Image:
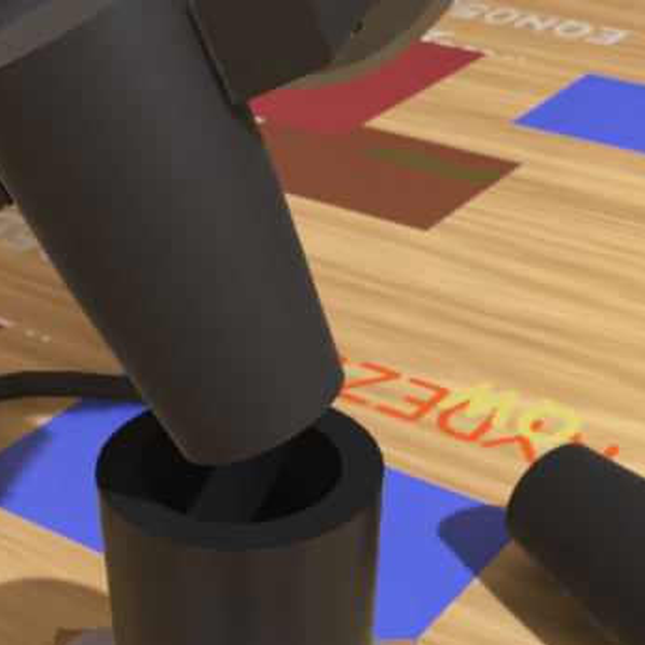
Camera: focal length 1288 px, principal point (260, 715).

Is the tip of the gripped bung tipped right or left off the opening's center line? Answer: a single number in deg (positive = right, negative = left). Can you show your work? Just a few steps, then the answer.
Tip at (261, 410)
30 mm back along its center line: (134, 159)
If it were straight, that would be at (259, 136)
The difference has a component of 126.1 px left
At about 10.15 px/mm, that's 126.1 / 10.15 = 12.4 mm
Its rear end leans asin(12.4 / 30) = 24° that way, so its tip points right
So: 24

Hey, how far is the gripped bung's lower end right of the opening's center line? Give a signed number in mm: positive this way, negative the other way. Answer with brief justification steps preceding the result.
Tip at (261, 410), opening at (239, 463)
Gap along the axis ≈ 10.4 mm
Pushed straight in, it lands at (262, 487)
Its miss has a component of 22.2 px right
Scale that way ≈ 8.31 px/mm
Offset = 22.2 / 8.31 = 2.7 mm
So: 2.7

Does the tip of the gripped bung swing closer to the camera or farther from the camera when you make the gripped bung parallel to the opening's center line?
Farther

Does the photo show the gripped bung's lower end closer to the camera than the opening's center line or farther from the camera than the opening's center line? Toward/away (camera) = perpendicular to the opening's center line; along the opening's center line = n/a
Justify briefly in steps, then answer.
Tip at (261, 410), opening at (239, 463)
Gap along the axis ≈ 10.4 mm
Pushed straight in, it lands at (262, 487)
Its miss has a component of 24.3 px closer to the camera
Scale that way ≈ 4.65 px/mm
Offset = 24.3 / 4.65 = 5.2 mm
So: Closer
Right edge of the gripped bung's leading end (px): (344, 373)
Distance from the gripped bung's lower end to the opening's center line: 5.9 mm
